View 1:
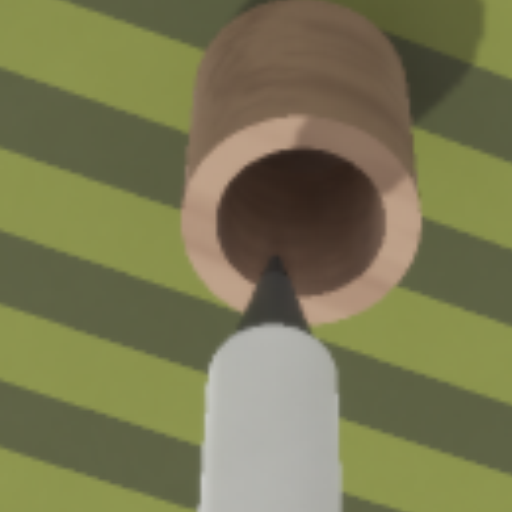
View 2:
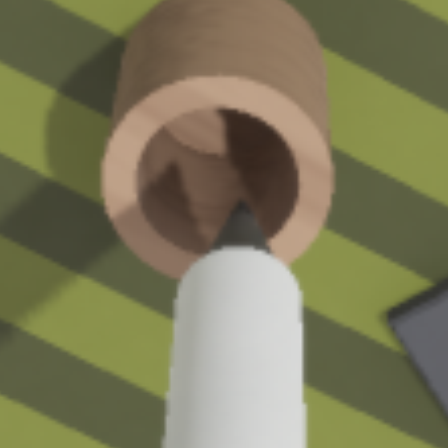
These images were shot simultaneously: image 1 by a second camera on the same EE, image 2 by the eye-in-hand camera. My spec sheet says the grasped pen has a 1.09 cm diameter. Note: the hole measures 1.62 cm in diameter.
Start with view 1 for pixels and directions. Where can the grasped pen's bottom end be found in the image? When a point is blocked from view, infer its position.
(275,259)
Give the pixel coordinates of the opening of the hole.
(301,223)
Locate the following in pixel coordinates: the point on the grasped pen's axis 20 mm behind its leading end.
(272,378)
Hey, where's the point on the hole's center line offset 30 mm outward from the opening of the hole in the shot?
(301,401)
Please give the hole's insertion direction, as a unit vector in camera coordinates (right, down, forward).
[-0.01, -0.55, 0.84]
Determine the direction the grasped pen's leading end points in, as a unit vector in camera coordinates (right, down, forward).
[-0.01, -0.54, 0.84]
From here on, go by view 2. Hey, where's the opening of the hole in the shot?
(217,183)
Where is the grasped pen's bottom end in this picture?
(241,205)
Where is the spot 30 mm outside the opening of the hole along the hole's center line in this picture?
(209,327)
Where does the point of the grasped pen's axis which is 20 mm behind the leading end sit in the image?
(238,302)
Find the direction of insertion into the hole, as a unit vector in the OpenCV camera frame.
[0.00, -0.36, 0.93]
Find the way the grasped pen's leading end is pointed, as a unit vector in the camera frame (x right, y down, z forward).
[0.00, -0.37, 0.93]
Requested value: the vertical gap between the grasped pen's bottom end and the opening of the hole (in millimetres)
5.7
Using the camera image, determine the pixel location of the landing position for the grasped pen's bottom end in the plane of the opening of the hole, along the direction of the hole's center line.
(242,180)
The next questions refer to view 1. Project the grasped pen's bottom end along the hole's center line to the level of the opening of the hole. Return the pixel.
(275,229)
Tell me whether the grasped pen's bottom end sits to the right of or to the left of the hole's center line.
Left
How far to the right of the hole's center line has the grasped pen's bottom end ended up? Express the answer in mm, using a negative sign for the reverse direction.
-2.4
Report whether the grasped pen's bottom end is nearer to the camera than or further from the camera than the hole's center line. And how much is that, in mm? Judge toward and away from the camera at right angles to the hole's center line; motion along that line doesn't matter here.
0.6 mm further
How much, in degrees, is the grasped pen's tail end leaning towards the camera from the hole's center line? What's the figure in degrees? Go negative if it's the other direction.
0
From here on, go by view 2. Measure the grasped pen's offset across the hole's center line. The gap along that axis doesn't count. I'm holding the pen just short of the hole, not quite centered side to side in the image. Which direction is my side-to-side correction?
Leftward.
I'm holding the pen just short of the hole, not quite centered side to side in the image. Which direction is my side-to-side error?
Rightward.
